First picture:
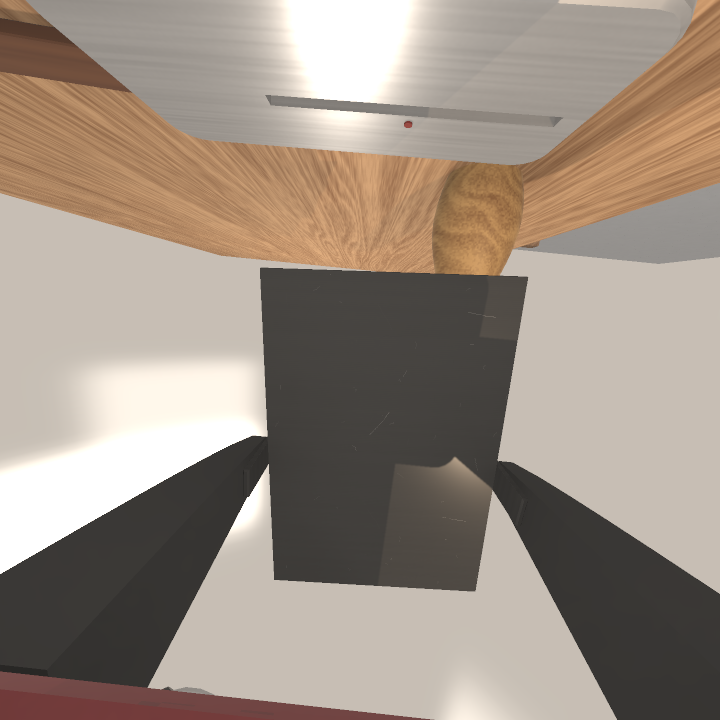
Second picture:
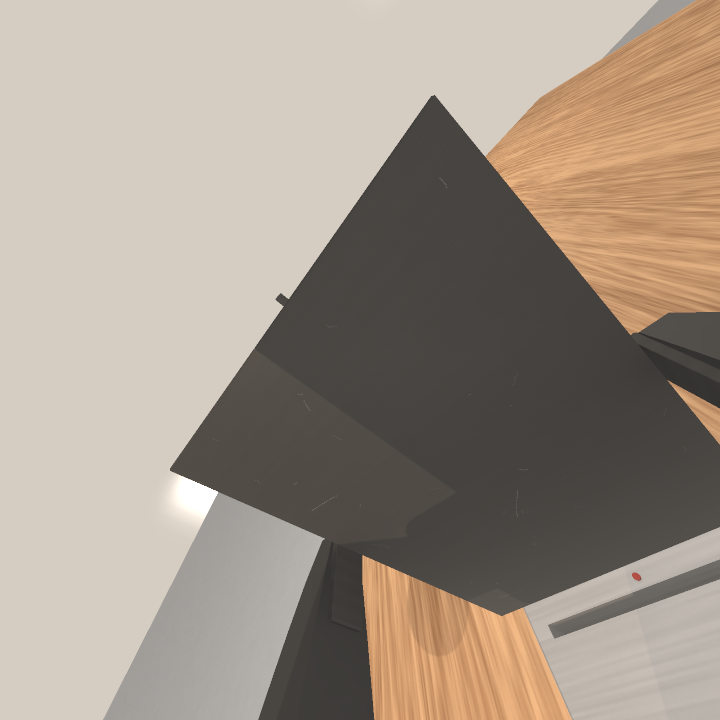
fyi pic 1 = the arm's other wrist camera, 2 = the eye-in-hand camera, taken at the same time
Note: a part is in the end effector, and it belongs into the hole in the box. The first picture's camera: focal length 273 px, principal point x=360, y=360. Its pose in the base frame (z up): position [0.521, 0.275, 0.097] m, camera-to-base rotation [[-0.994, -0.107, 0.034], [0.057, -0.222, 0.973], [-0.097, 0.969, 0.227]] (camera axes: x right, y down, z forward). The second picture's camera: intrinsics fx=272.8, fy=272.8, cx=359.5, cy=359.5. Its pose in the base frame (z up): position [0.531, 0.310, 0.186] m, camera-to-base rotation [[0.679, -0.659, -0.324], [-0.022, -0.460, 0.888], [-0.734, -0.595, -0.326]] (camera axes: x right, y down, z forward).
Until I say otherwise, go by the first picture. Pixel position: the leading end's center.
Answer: x=392, y=272
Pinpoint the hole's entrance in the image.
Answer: x=410, y=111
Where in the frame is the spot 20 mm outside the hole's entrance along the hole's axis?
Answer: x=398, y=209
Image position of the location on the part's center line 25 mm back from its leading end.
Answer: x=386, y=372
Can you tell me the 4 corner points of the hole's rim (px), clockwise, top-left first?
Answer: x=264, y=94, x=563, y=117, x=553, y=127, x=270, y=105
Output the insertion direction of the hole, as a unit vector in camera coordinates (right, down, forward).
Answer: [0.10, -0.97, -0.23]
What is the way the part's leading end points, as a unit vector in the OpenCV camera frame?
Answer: [0.04, -0.97, -0.23]
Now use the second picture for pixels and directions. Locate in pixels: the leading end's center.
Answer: x=608, y=566
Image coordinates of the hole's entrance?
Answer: x=651, y=594
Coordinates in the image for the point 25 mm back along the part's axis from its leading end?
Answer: x=550, y=528
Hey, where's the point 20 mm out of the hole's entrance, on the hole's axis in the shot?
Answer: x=622, y=571
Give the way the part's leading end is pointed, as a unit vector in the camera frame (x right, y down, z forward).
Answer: [0.77, 0.55, 0.30]
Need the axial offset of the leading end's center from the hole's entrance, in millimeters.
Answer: 35
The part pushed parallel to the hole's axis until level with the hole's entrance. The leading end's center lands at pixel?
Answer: x=662, y=609
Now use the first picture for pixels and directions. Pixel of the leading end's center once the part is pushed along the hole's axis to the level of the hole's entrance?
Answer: x=412, y=100
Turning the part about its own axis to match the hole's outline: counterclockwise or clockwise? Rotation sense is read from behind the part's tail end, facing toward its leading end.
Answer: counterclockwise
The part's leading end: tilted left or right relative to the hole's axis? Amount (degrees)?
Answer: 3.5° left
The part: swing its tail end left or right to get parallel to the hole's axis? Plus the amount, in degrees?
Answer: 3.5° left
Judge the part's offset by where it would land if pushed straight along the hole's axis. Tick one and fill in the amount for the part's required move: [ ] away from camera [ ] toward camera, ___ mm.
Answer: Away from camera, 3 mm
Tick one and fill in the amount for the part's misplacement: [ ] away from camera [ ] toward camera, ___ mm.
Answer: Toward camera, 3 mm
